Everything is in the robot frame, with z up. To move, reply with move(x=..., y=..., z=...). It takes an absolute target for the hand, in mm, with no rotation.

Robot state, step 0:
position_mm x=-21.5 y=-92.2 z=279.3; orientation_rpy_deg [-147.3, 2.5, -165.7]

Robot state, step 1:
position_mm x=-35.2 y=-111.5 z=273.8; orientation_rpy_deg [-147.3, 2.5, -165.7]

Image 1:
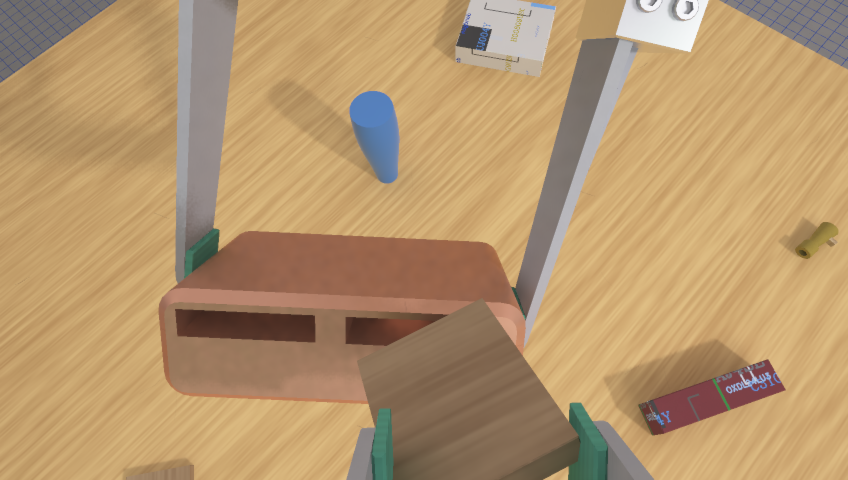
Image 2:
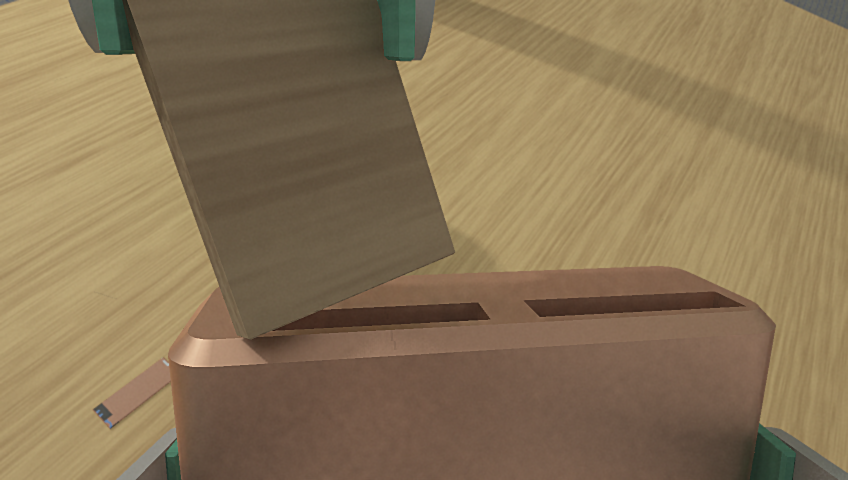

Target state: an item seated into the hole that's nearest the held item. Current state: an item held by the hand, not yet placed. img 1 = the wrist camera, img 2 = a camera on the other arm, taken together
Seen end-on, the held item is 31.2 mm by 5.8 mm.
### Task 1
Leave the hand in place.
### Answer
move(x=-35.2, y=-111.5, z=273.8)
